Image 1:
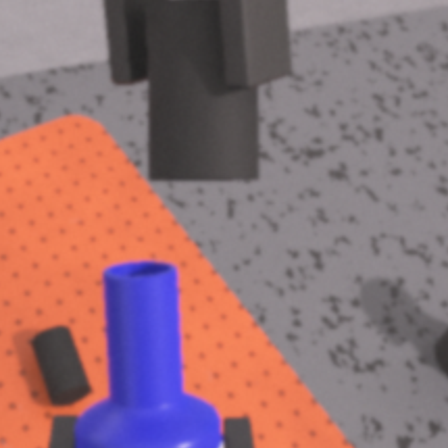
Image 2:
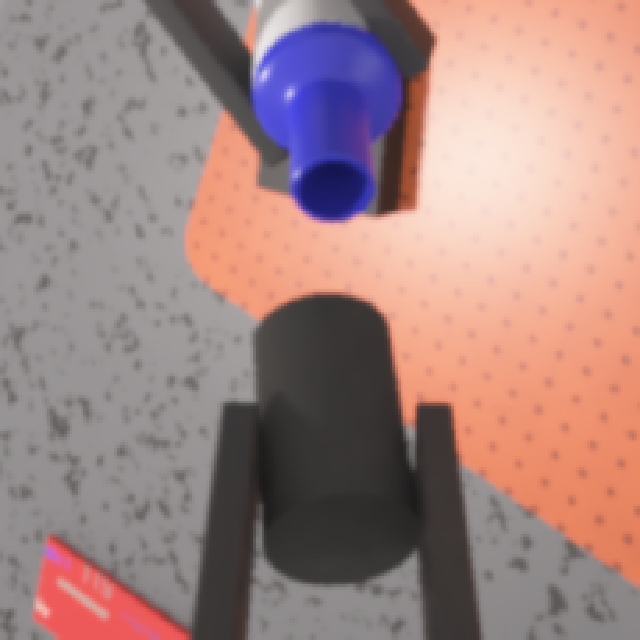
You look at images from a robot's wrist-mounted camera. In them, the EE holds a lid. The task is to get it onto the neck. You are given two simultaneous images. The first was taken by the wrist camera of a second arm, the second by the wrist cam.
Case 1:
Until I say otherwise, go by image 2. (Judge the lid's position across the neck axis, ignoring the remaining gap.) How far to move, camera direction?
14.6 mm toward the camera.
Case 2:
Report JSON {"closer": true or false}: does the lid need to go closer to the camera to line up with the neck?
{"closer": true}
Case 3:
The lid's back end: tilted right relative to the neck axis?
Yes
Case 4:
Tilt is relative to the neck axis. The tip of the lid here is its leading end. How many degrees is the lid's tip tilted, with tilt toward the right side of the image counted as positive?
-2.5°
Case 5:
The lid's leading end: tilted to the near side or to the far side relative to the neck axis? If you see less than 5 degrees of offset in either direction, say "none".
Near side
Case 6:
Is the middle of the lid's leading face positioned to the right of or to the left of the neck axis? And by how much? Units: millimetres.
2.5 mm left
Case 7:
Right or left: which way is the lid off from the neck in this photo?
It's off to the left.
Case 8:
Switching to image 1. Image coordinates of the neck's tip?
[139, 269]
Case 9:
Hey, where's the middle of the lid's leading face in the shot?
[203, 180]
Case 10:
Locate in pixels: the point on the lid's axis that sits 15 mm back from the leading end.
[202, 85]
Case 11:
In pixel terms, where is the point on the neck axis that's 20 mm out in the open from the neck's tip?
[132, 132]
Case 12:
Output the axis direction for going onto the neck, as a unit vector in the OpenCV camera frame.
[0.05, 1.00, 0.05]
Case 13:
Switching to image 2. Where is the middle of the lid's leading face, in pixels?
[321, 337]
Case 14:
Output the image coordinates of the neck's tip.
[333, 189]
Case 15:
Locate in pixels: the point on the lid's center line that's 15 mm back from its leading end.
[332, 440]
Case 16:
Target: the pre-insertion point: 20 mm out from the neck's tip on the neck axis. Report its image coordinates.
[340, 293]
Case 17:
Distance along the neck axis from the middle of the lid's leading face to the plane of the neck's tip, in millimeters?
11.0 mm
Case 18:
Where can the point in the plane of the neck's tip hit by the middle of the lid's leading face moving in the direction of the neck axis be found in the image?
[319, 279]
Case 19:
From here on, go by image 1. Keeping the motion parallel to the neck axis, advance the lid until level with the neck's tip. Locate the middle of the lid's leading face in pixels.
[207, 250]
